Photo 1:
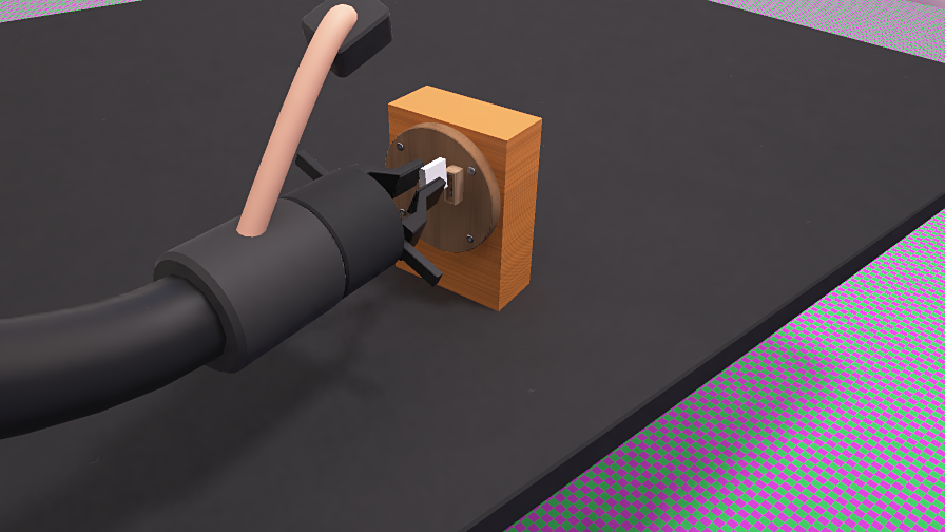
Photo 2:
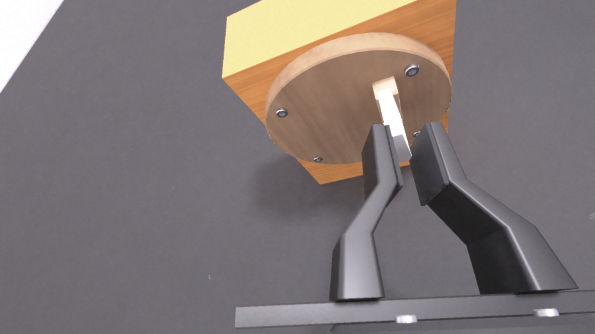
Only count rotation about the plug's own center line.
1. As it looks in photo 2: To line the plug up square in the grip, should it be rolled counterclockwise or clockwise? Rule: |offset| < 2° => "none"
Clockwise
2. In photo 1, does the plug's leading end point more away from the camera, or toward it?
Away
